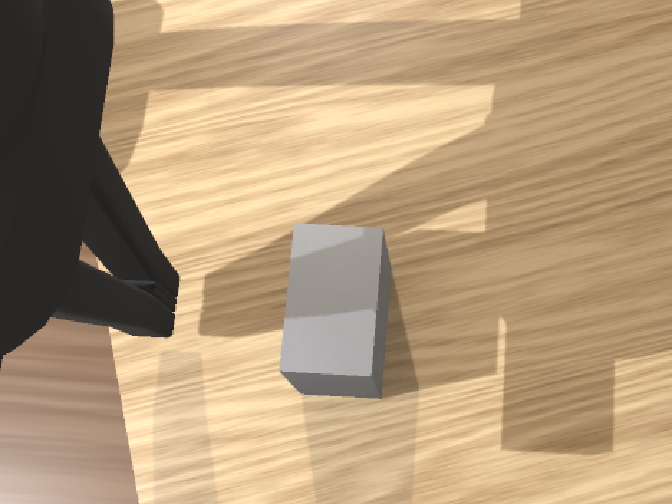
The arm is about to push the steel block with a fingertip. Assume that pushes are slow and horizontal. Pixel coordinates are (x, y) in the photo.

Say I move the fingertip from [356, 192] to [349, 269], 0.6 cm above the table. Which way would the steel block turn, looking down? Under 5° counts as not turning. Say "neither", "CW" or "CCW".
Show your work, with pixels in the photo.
In the photo, it goes mostly down.
The center of mass is at [340, 315]. Projected to the push's height, it's at [344, 325].
The push's line passes through the center of mass.
Pushing down, through the center of mass, slides it with almost no turn.
Answer: neither
